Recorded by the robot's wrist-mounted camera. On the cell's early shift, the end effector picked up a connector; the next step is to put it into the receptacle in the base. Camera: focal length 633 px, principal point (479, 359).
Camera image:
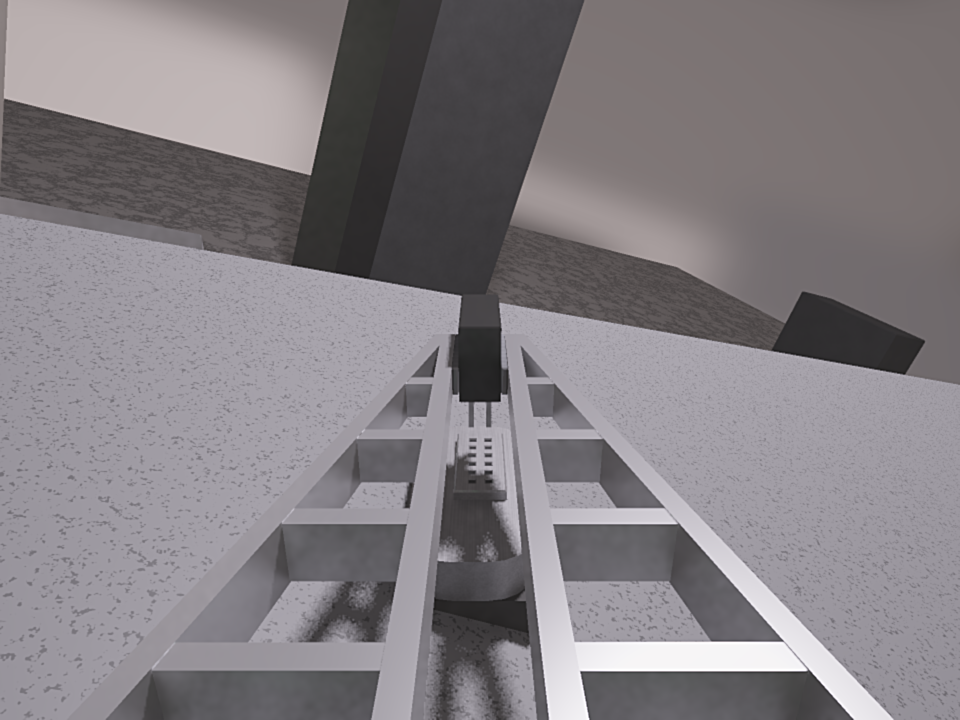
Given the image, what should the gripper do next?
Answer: It's lined up and straight, so guide it straight in.
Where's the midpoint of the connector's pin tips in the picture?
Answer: (480, 407)
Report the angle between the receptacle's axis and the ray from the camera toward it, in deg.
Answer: 60°
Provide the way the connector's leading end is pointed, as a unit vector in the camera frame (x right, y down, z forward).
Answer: [0.00, 0.93, 0.37]
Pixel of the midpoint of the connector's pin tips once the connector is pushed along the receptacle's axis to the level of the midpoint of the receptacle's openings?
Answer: (480, 459)
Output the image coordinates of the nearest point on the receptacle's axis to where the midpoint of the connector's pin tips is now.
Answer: (480, 406)
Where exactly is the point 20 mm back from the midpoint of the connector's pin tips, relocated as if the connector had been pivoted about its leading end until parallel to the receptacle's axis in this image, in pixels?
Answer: (480, 317)
